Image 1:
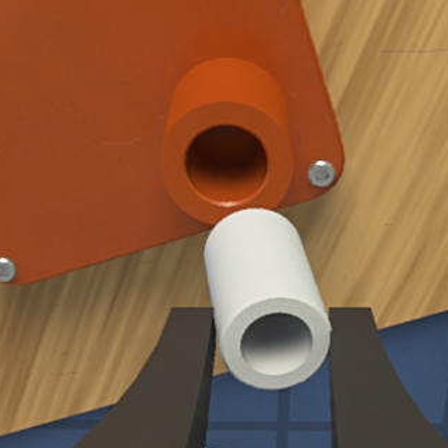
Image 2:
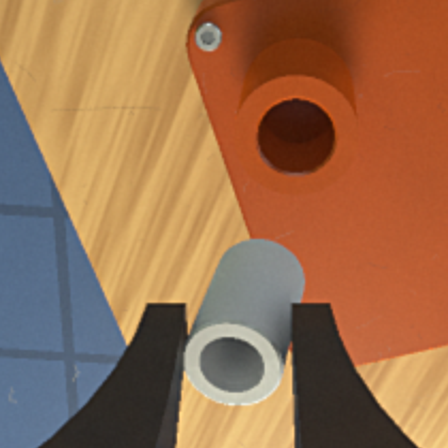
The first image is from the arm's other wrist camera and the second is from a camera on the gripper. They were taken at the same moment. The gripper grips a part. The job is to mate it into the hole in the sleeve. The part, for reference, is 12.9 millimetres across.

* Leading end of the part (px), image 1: (253, 253)
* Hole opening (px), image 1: (226, 165)
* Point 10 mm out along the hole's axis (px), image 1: (225, 189)
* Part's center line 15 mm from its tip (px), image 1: (268, 310)
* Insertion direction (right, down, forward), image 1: [-0.04, -0.52, 0.85]
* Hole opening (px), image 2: (296, 137)
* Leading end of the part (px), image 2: (260, 279)
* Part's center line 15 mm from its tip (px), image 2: (242, 333)
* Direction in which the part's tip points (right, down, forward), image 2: [0.15, -0.52, 0.84]
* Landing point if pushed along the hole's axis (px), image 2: (271, 165)
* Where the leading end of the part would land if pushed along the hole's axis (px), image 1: (251, 135)
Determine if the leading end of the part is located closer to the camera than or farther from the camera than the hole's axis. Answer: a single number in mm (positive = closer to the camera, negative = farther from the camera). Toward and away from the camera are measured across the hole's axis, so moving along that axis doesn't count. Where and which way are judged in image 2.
-5.6
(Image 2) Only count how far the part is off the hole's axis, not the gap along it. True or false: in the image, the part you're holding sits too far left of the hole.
True
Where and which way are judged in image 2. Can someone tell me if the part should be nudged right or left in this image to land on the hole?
It should be nudged right.
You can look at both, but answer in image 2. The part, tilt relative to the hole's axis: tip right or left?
Right
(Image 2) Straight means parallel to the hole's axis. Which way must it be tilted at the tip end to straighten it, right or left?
left
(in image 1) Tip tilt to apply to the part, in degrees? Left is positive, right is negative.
-6°
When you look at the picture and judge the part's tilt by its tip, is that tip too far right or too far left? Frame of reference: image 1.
The tip is too far left.
